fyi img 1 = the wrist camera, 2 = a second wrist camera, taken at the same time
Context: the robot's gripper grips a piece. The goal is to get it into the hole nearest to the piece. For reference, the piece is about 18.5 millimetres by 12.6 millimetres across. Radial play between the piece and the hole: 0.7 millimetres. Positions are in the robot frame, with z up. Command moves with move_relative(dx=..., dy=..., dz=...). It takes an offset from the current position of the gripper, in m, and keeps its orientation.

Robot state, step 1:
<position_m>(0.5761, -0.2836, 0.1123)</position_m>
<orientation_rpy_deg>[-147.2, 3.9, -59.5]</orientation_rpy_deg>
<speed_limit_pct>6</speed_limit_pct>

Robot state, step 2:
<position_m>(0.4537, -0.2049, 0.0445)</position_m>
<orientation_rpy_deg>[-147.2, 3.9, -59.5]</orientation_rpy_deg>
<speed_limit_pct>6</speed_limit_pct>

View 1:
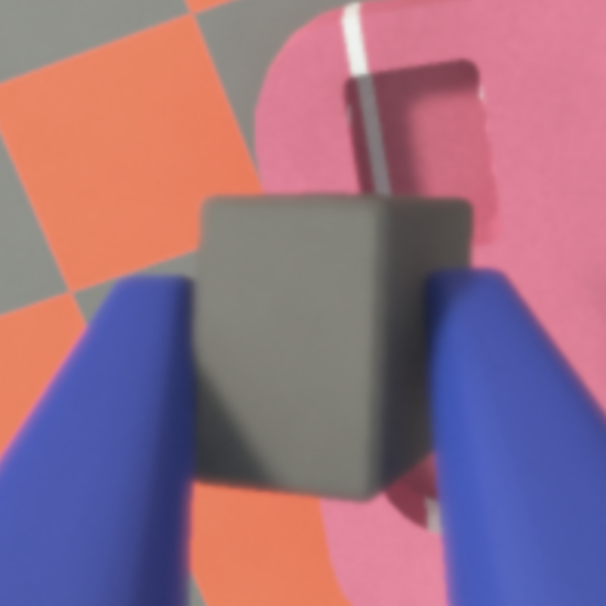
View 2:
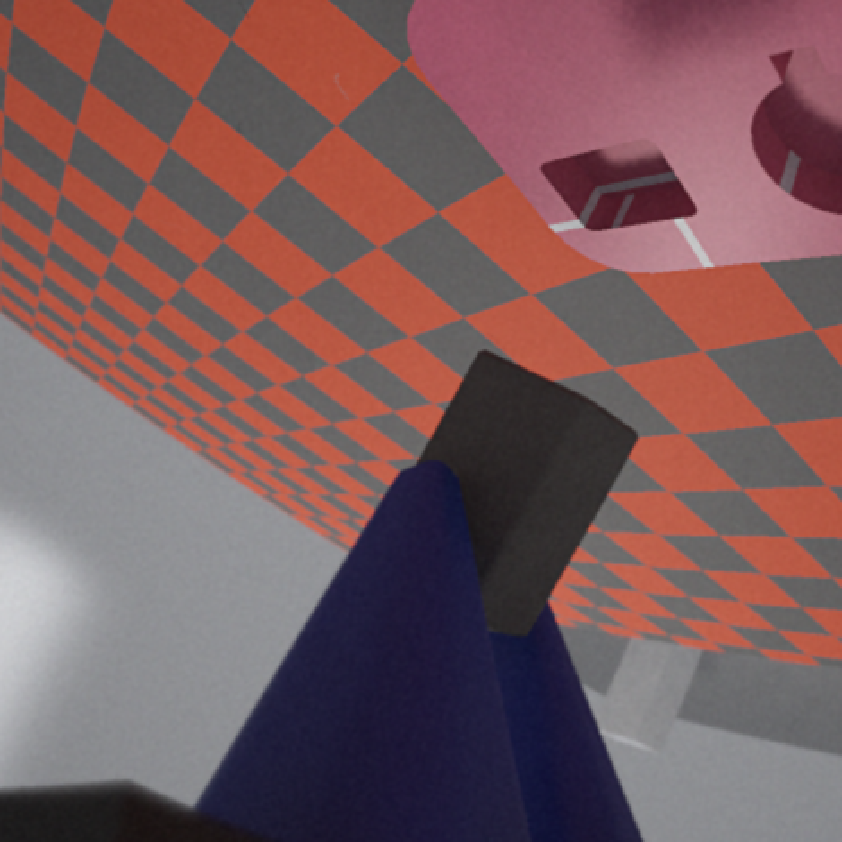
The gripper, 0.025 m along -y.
move_relative(dx=0.0000, dy=-0.0250, dz=0.0000)
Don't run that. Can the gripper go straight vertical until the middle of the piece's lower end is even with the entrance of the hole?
move_relative(dx=0.0000, dy=0.0000, dz=-0.0316)
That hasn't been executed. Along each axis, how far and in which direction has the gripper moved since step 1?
(-0.1224, 0.0787, -0.0678)
